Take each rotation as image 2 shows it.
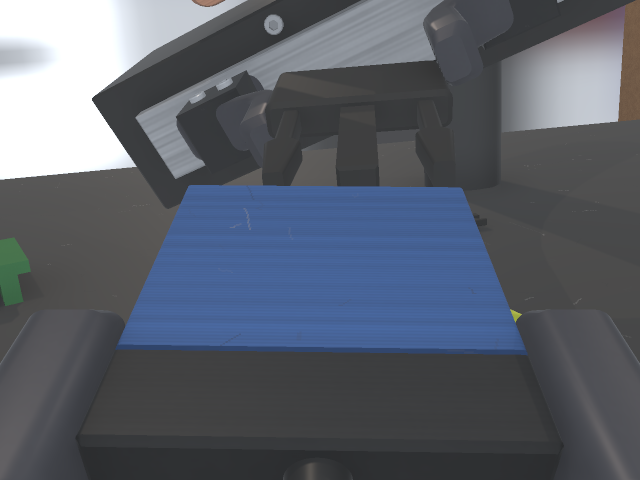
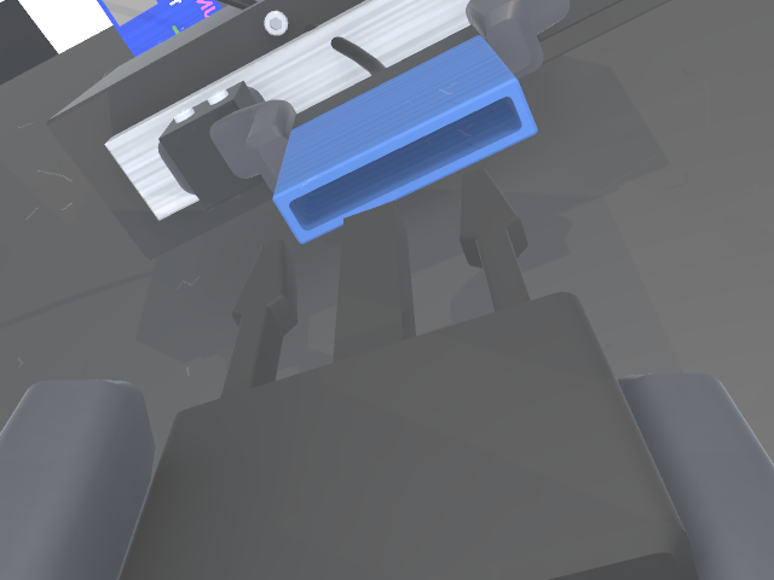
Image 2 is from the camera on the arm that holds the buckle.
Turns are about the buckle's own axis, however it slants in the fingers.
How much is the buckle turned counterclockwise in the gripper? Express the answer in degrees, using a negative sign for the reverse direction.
21
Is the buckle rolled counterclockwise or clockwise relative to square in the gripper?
counterclockwise
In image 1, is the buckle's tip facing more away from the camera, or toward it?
toward
